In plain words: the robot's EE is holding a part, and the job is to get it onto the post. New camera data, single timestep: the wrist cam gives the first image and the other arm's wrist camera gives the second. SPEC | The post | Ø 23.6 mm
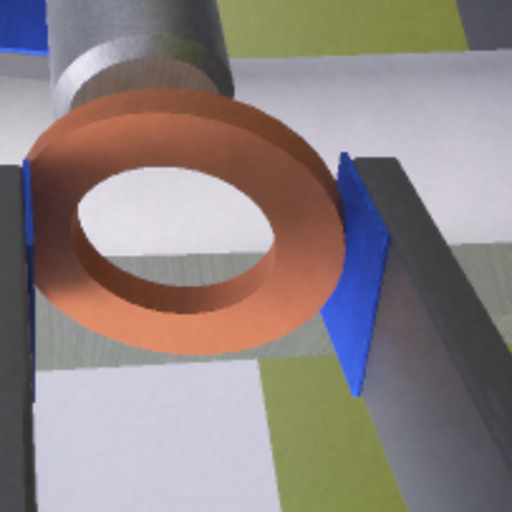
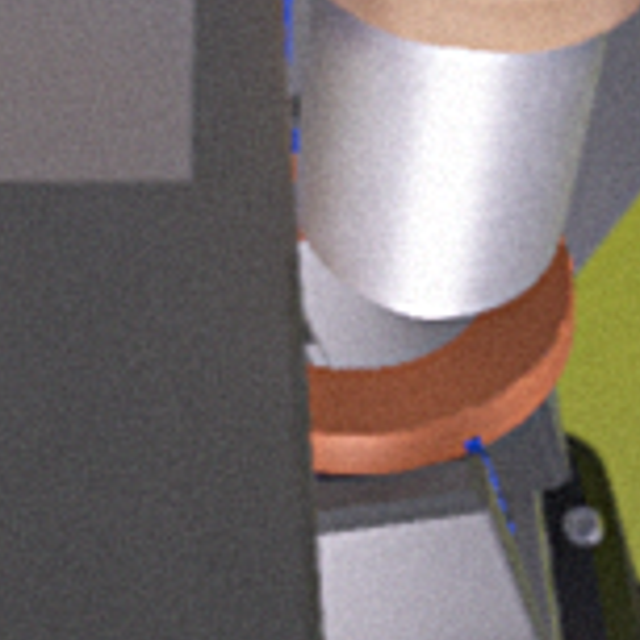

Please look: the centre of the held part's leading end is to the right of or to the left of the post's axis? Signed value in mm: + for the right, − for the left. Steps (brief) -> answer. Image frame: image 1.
Leading end at (175, 217), post at (144, 113)
Gap along the axis ≈ 13.3 mm
Pushed straight on, it lands at (163, 138)
Its miss has a component of 16.0 px to the right
Scale that way ≈ 7.76 px/mm
Offset = 16.0 / 7.76 = 2.1 mm
Answer: 2.1
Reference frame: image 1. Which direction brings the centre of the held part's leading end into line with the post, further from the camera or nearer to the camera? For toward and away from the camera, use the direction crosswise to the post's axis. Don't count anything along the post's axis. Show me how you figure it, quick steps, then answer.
Image 1: leading end at (175, 217), post at (144, 113)
Image 2: leading end at (359, 274), post at (425, 215)
Let g be the gap along the axis, d the offset away from image 1's camera, and s the offset to the right in image 1
s ≈ 2.1 mm
In image 1 it looks 13.3 mm out along the axis: 0.72 g + 0.69 d - 0.01 s = 13.3
In image 2 it looks -5.3 mm across the axis (right is positive): -1.0 d - 0.04 s = -5.3
Solving: g = 13.5 mm, d = 5.2 mm
Answer: Nearer
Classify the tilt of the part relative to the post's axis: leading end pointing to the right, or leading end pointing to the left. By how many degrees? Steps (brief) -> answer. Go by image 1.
Leading end at (175, 217)
10 mm back along its center line: (166, 275)
If it were straight, that would be at (184, 283)
The difference has a component of 17.5 px to the left
At about 8.59 px/mm, that's 17.5 / 8.59 = 2.0 mm
Its rear end leans asin(2.0 / 10) = 12° that way, so its leading end points to the right
Answer: Right, 12°
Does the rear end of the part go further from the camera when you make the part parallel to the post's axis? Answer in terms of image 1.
Yes
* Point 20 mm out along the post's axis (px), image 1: (160, 236)
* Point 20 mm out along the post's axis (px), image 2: (406, 340)
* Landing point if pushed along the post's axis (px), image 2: (369, 189)
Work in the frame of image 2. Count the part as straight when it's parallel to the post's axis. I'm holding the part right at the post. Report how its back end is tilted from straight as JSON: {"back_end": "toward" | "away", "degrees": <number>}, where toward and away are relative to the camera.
{"back_end": "toward", "degrees": 12}
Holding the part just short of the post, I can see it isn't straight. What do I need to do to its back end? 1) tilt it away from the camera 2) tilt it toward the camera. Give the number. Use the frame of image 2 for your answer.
1
